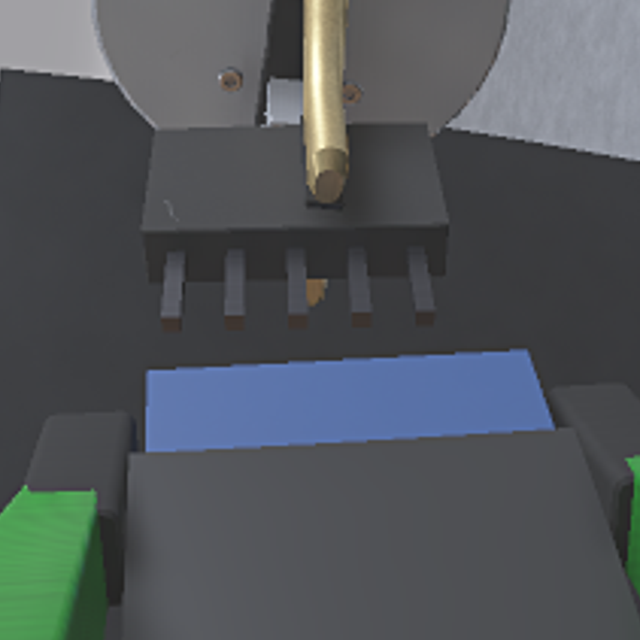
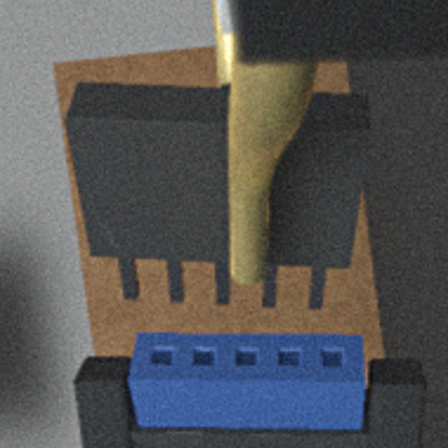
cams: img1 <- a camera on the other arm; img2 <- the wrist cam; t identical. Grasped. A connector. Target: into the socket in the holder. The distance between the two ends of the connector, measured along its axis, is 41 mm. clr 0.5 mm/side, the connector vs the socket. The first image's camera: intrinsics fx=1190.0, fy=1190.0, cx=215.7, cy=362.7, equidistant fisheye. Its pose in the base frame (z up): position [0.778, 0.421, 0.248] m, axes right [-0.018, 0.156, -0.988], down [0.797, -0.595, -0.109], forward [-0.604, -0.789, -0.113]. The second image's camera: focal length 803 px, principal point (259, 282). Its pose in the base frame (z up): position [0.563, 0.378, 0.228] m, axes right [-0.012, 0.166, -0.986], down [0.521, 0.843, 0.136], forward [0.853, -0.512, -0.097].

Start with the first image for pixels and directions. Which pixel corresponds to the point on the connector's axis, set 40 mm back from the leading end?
(291, 151)

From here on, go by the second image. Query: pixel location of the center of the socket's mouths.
(247, 356)

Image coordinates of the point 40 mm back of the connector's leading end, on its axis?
(219, 109)

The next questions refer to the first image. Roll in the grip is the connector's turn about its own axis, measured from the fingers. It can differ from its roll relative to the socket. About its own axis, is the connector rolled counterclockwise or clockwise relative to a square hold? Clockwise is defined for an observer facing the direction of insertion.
Clockwise

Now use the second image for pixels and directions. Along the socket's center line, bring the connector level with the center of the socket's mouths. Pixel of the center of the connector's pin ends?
(228, 355)

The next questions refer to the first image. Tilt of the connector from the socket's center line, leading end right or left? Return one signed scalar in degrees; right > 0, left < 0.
-4

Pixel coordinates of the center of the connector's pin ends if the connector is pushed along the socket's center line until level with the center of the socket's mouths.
(308, 401)

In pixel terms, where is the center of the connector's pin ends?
(298, 321)

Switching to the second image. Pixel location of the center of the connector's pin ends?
(223, 300)

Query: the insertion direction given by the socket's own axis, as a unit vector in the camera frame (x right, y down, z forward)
[0.03, 0.71, 0.71]

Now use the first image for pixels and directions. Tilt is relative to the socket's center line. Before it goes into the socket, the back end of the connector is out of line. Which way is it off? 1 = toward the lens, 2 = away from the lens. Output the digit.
1

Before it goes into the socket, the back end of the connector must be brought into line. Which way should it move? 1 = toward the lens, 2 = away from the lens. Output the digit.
2

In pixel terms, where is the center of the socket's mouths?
(339, 398)

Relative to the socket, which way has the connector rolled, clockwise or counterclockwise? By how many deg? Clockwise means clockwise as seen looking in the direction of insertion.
0 degrees

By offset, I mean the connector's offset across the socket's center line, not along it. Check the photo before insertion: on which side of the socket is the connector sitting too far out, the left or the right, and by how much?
The left, 3.5 mm

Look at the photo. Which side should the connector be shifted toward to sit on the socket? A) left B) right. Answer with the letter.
B

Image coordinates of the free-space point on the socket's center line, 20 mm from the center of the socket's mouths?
(322, 296)

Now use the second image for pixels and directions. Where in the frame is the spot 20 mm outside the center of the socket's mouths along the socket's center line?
(242, 281)
